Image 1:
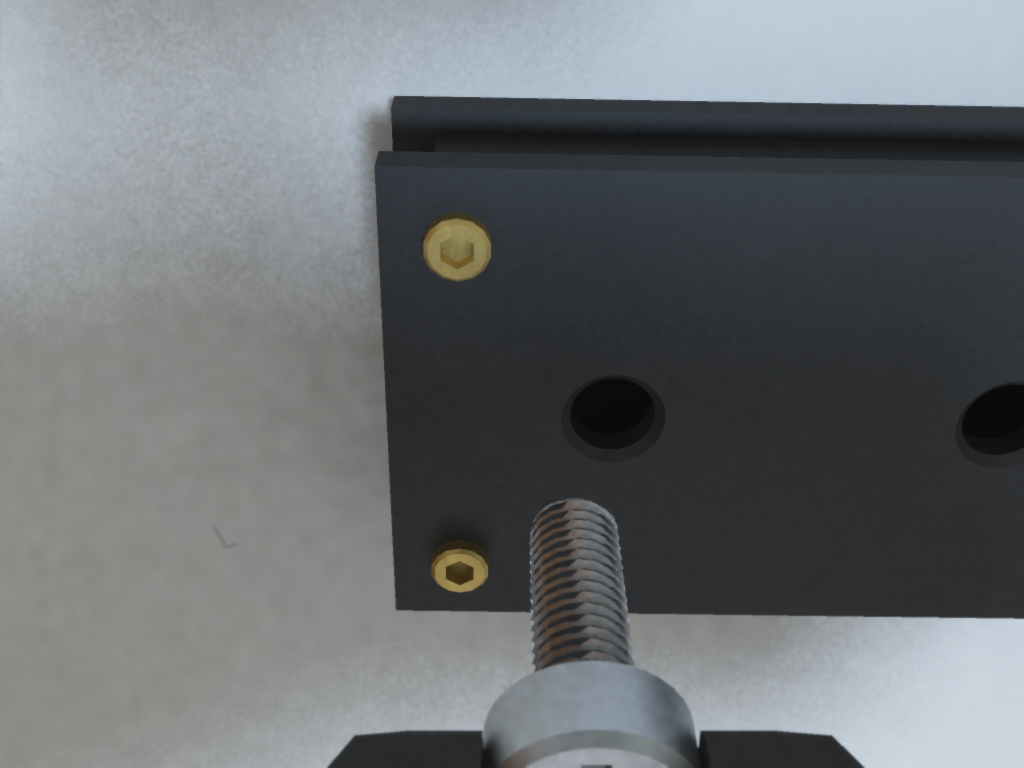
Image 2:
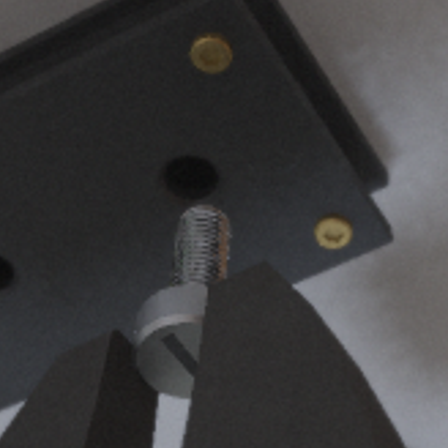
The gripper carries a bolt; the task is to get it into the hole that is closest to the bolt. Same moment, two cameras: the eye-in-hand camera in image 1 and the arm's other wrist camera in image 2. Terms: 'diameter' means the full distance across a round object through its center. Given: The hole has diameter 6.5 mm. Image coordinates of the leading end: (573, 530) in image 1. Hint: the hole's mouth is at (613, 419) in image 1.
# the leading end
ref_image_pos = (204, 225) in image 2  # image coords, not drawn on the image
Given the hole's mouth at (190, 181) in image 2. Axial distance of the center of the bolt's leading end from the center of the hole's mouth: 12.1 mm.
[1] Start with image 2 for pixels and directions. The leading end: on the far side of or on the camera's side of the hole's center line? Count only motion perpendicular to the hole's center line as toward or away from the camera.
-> Camera's side
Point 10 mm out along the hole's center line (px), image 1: (624, 501)
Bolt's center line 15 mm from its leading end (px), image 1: (585, 702)
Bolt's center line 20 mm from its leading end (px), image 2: (190, 344)
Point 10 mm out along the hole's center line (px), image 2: (183, 232)
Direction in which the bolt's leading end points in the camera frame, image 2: [-0.03, -0.57, 0.82]
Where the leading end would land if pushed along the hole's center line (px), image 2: (212, 164)
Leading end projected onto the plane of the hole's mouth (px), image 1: (566, 429)

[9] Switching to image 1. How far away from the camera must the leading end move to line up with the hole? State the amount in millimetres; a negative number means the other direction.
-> -0.4
